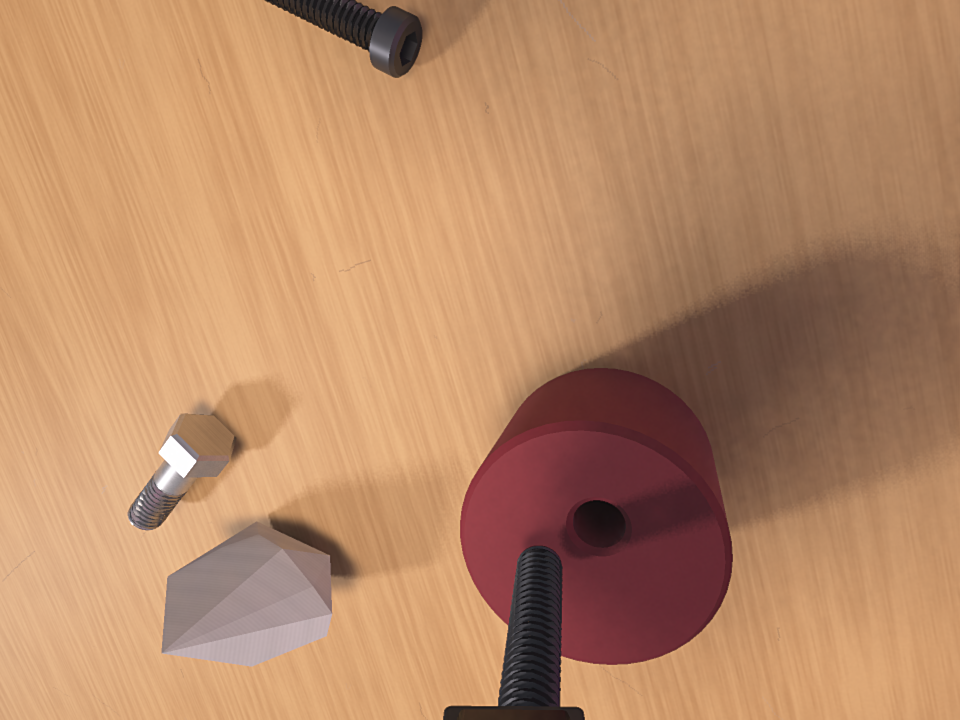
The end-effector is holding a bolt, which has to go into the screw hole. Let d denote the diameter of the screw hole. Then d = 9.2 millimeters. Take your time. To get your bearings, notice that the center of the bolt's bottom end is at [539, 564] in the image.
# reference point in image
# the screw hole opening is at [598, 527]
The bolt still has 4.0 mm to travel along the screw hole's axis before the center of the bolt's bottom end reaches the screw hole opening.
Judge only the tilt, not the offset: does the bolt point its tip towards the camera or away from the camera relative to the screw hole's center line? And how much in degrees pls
Away, 2°
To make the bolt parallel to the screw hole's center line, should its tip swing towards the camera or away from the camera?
Towards
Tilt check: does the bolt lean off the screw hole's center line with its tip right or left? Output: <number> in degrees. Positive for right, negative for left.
-8
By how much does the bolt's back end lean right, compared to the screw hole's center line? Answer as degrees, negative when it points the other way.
8
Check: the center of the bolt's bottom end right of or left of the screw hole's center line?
Left
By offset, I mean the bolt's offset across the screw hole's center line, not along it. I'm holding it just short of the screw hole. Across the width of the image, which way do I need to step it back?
To the right.
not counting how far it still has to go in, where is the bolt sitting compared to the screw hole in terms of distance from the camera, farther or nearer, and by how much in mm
farther, 8.0 mm
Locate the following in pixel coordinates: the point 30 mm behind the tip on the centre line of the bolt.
[529, 700]
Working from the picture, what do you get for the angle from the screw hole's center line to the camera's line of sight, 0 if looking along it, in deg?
30°
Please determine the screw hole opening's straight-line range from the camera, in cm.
11.2 cm
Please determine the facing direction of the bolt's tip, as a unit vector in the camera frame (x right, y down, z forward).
[0.13, -0.23, 0.96]
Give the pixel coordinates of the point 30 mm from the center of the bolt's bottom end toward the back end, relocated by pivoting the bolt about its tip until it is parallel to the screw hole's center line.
[497, 696]
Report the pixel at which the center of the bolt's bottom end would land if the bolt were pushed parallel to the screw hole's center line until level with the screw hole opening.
[543, 551]
